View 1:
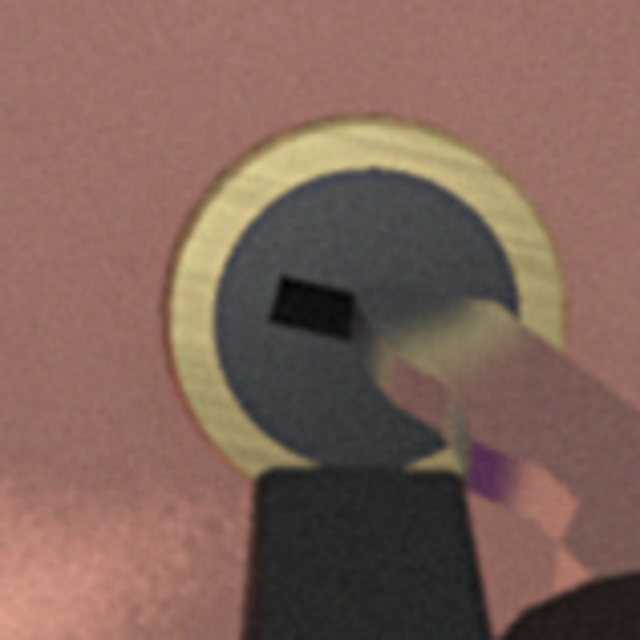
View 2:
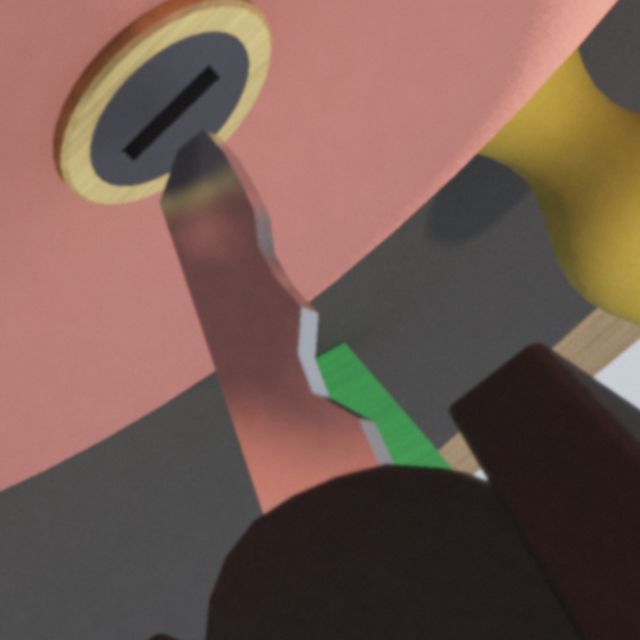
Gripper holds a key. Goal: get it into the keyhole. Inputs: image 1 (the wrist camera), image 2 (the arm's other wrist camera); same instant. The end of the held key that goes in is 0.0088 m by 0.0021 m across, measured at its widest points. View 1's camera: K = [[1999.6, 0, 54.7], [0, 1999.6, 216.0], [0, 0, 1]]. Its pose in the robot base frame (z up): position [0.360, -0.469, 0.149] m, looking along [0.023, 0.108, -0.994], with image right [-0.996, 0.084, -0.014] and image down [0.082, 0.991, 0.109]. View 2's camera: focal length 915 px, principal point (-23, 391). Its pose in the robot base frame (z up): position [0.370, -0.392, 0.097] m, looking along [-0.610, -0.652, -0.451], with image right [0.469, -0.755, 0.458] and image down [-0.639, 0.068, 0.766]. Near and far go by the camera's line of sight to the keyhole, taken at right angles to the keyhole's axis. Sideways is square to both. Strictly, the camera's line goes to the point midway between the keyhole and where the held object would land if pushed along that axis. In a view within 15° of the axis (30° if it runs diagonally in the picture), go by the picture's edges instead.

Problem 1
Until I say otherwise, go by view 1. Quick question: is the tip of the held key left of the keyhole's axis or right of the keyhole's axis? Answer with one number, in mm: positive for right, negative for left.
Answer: 0

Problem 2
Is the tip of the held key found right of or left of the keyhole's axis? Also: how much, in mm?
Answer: 0 mm

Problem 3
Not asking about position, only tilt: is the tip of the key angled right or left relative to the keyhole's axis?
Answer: left

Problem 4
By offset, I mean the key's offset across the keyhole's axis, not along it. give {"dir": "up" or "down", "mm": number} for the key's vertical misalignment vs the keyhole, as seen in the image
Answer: {"dir": "up", "mm": 1}

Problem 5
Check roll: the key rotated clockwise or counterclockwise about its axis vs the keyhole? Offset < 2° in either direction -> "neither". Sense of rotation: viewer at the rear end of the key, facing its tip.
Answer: counterclockwise

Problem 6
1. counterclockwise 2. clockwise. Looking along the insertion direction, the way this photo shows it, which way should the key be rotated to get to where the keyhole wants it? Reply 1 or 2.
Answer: 2

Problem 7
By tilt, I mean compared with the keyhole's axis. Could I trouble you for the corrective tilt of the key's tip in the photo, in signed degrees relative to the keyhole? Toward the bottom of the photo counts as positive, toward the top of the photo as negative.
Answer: +10°

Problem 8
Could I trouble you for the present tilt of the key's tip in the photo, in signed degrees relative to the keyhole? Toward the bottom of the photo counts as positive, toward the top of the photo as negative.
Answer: -10°
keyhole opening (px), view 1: (366, 320)
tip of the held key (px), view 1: (379, 308)
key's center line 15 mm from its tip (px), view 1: (522, 433)
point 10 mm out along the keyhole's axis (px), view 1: (399, 358)
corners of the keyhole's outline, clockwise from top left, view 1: (280, 274), (465, 318), (452, 366), (267, 322)
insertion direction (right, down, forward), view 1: [0.01, -0.11, 0.99]
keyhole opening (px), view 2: (169, 114)
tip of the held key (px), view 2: (198, 143)
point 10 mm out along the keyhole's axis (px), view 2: (243, 198)
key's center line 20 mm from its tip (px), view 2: (280, 364)
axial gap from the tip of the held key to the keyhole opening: 3 mm
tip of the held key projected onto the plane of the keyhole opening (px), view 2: (176, 118)
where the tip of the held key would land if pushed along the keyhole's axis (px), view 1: (369, 298)
